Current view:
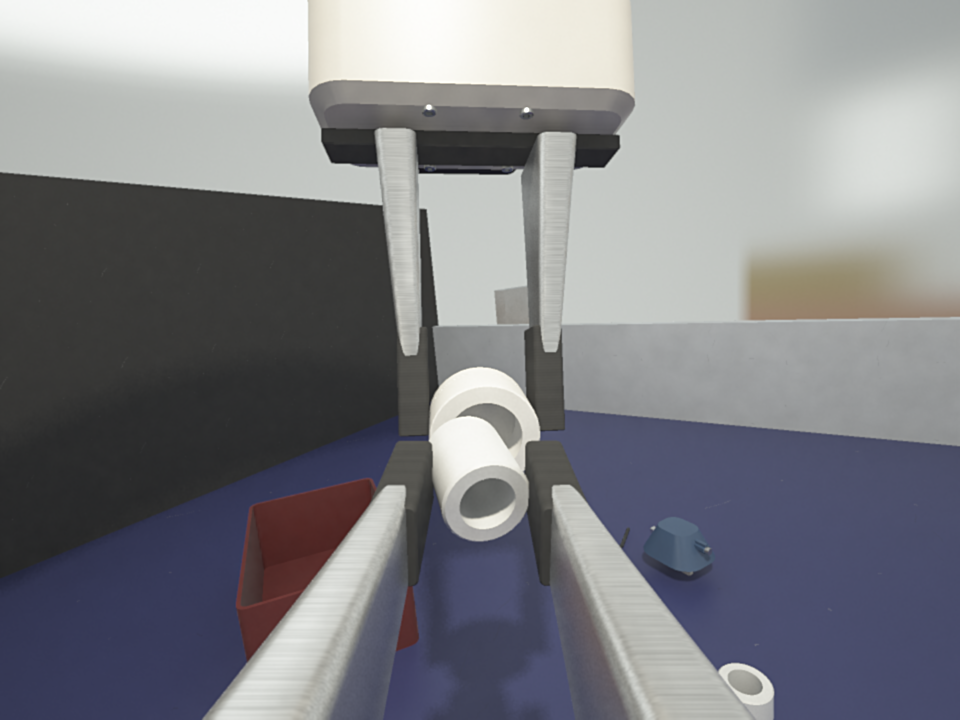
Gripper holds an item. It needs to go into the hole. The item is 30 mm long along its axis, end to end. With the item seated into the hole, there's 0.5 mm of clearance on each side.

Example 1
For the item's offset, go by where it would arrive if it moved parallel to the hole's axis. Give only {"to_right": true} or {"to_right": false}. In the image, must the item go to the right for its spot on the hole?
{"to_right": true}
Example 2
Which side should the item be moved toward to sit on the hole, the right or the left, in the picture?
right
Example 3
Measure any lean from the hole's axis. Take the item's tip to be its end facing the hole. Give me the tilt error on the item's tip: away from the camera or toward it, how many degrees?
Toward the camera, 5°
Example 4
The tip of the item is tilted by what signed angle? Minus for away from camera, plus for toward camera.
+5°
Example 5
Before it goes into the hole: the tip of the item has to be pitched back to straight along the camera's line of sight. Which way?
Away from the lens
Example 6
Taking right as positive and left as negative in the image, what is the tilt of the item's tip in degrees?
-8°
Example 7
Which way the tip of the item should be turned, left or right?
It should be turned to the right.
